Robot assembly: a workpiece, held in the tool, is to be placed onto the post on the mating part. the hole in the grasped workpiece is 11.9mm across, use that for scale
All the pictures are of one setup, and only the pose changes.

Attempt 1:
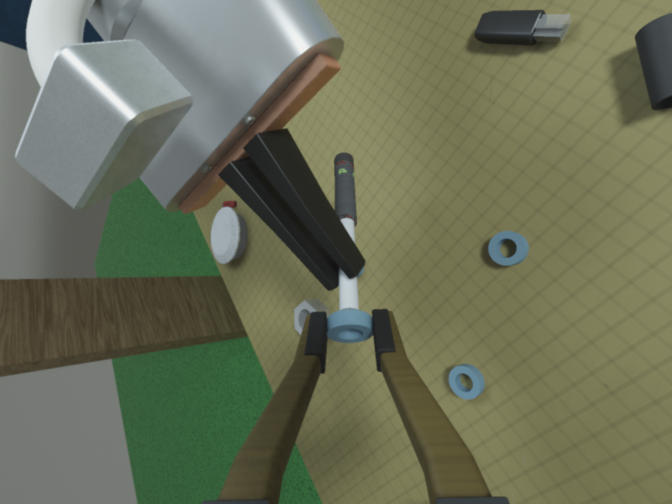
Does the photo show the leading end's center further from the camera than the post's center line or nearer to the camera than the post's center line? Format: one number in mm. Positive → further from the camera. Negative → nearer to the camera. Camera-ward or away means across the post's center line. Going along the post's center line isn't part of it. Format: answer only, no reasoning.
0

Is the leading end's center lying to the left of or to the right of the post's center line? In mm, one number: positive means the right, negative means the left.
0

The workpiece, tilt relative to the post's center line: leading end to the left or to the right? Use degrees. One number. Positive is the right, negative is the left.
0

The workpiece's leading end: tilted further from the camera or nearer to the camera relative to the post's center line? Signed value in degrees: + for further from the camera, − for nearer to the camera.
0
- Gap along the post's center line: 4 mm

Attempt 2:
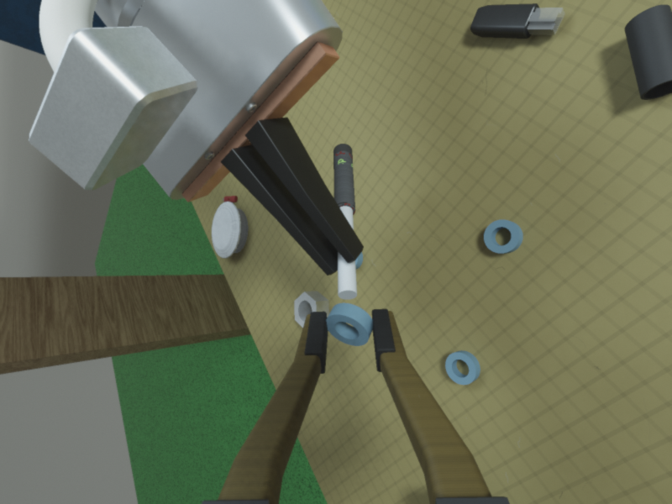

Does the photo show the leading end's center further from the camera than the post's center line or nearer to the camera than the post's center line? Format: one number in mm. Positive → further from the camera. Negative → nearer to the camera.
0

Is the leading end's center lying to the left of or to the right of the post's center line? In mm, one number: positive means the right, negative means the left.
2

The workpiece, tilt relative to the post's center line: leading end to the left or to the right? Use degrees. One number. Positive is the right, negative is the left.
23

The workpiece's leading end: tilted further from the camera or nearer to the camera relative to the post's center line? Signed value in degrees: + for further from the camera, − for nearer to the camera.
13
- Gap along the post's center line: 13 mm

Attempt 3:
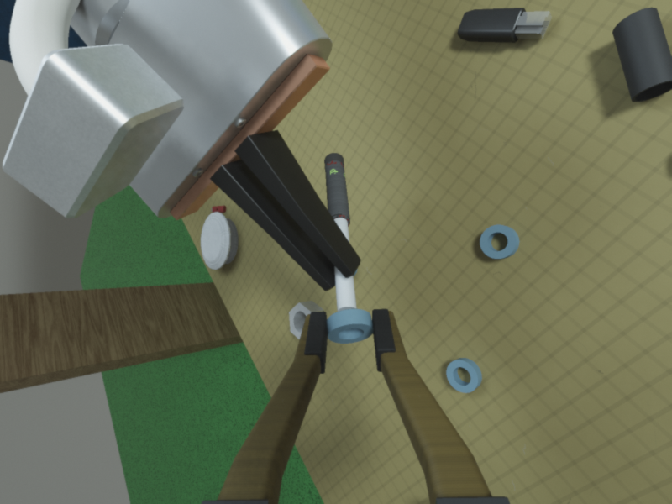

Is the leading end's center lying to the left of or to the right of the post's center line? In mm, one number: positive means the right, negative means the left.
0

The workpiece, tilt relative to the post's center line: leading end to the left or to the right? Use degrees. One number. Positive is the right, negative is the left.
-3

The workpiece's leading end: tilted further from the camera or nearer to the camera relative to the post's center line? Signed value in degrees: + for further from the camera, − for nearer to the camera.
0
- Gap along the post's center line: 4 mm

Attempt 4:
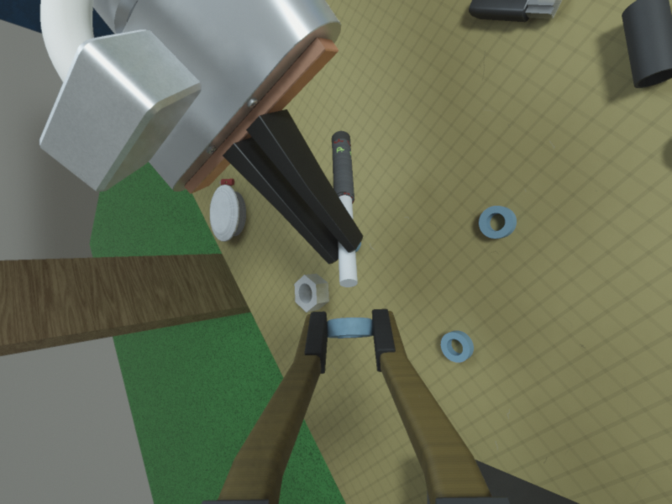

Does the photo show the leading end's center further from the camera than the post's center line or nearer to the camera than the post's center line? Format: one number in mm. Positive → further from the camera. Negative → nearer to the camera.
-5

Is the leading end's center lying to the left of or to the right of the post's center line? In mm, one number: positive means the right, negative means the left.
0

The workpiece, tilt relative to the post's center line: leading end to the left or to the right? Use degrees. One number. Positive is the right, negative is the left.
1

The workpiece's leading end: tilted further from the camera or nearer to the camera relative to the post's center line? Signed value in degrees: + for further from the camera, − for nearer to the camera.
-14
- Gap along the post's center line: 22 mm

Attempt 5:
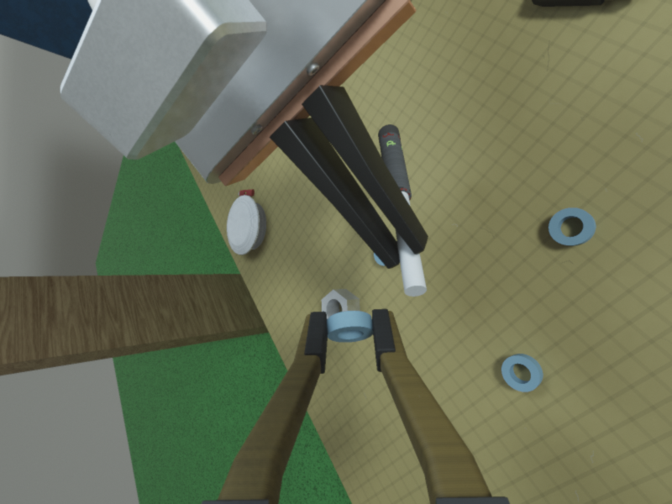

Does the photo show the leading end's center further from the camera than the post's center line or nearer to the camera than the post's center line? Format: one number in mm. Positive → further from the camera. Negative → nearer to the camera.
16

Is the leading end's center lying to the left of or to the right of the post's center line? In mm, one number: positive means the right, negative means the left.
-30

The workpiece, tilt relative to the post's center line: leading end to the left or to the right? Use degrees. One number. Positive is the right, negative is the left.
-3

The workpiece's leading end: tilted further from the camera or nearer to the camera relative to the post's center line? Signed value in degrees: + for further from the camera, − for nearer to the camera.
-4
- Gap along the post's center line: 3 mm
